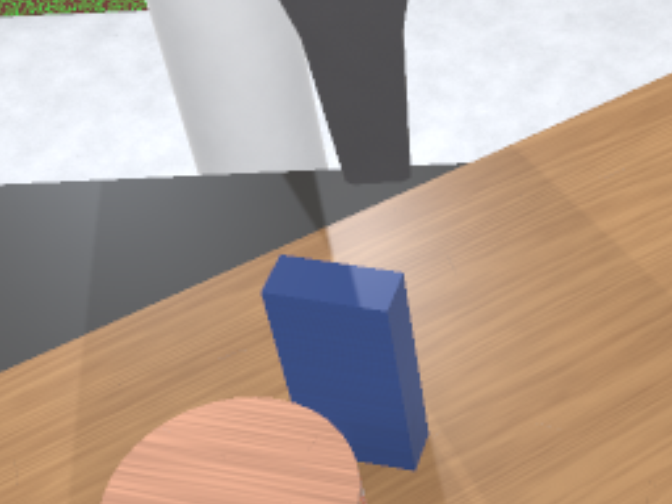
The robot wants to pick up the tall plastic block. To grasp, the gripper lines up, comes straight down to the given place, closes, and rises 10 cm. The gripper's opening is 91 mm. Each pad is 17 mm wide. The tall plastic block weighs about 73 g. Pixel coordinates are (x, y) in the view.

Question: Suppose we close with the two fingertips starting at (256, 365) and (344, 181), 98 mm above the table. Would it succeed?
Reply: No.
